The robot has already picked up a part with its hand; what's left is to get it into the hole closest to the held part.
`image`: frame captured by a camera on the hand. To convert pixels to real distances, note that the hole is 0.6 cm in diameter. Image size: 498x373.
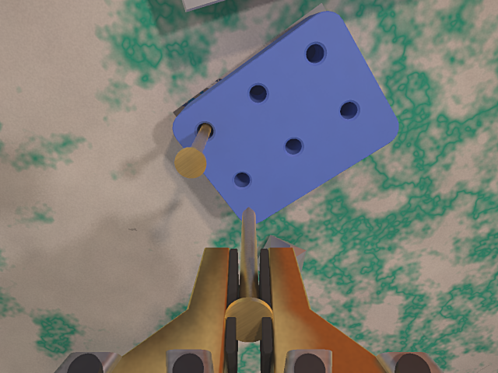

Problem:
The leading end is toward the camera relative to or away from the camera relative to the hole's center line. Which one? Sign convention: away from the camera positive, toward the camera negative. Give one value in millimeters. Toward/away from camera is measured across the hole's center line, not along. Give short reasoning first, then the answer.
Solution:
Leading end at [248, 207], hole at [242, 180]
Gap along the axis ≈ 25.6 mm
Pushed straight in, it lands at [248, 177]
Its miss has a component of 3.1 px toward the camera
Scale that way ≈ 2.53 px/mm
Offset = 3.1 / 2.53 = 1.2 mm
Answer: -1.2
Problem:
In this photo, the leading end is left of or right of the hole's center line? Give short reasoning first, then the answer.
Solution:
Leading end at [248, 207], hole at [242, 180]
Gap along the axis ≈ 25.6 mm
Pushed straight in, it lands at [248, 177]
Its miss has a component of 6.8 px right
Scale that way ≈ 2.71 px/mm
Offset = 6.8 / 2.71 = 2.5 mm
Answer: Right
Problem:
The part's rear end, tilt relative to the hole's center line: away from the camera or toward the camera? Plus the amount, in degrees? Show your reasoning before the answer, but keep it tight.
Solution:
If it were straight, the part would be seen about 25° from end-on
It's seen about 21° from end-on
Its rear end leans 25 - 21 = 4° toward the camera, so its leading end points away from the camera
Answer: Toward, 4 degrees
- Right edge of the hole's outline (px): [250, 181]
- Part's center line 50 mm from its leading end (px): [248, 310]
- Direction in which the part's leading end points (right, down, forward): [0.00, -0.31, 0.95]
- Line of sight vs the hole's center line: 21 degrees
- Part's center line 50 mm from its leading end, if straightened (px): [248, 326]
